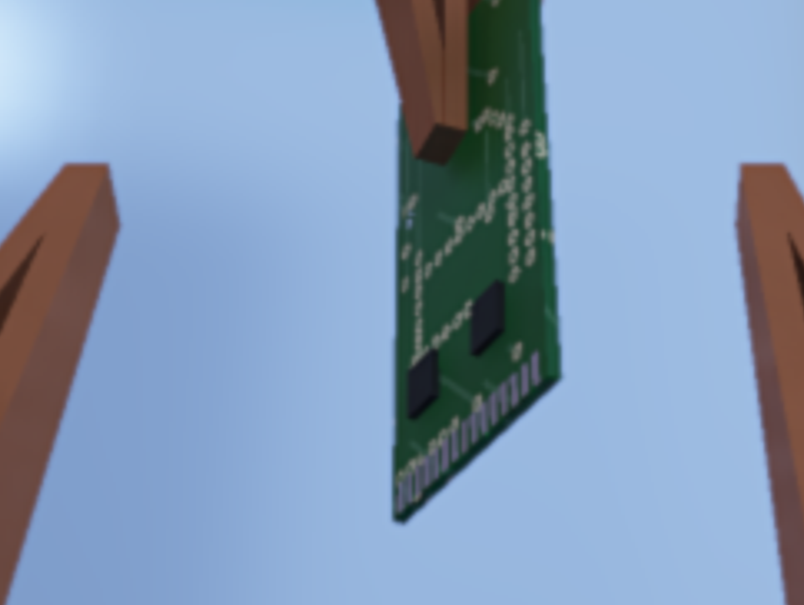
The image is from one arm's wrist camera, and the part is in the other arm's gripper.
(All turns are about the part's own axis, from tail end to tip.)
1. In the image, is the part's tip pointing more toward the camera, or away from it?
toward

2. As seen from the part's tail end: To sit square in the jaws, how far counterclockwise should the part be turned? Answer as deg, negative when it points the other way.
-7

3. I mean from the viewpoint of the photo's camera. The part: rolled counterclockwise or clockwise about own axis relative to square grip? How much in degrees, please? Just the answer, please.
clockwise, 7°

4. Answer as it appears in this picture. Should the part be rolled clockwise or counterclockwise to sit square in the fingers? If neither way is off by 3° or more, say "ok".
counterclockwise

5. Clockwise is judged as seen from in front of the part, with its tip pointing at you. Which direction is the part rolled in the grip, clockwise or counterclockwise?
clockwise
